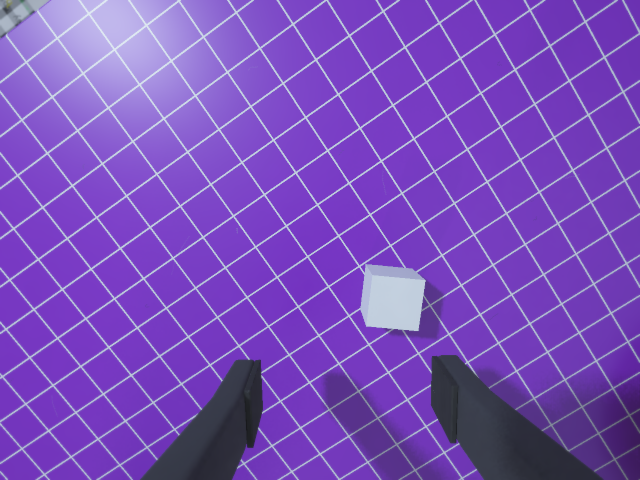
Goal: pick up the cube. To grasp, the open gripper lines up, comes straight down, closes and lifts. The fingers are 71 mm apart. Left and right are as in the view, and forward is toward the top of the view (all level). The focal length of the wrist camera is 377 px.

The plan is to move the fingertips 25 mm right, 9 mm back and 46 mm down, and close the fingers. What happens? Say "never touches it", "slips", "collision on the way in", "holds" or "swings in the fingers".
never touches it

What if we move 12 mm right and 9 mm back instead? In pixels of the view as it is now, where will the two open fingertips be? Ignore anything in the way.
(290, 404) and (458, 401)

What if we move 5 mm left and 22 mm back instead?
(252, 432) and (418, 428)

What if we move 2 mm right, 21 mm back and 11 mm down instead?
(271, 415) and (426, 411)
